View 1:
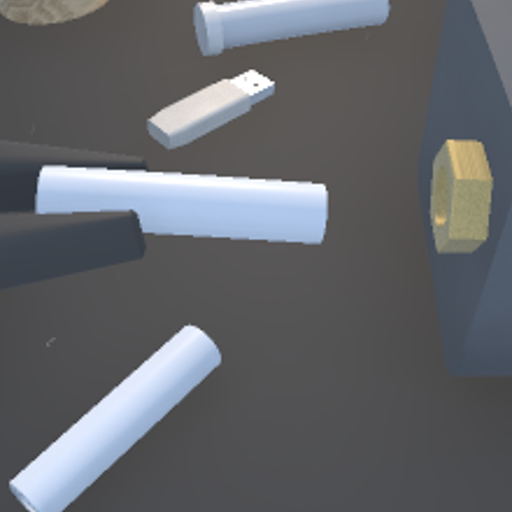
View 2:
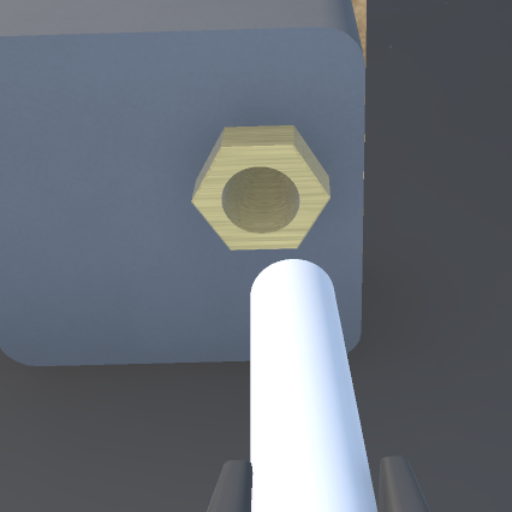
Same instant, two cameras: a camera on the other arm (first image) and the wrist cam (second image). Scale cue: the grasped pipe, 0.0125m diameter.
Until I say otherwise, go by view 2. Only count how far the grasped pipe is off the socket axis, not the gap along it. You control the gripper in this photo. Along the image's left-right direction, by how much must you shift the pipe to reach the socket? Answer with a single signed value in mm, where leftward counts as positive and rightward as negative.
+5.9 mm
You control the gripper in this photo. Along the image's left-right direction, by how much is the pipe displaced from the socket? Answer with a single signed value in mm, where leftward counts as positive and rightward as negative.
-5.9 mm
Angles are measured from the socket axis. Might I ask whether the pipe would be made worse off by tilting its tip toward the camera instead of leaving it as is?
No
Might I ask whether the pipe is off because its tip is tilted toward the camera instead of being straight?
No
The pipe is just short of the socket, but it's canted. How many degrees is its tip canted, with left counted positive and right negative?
+3°
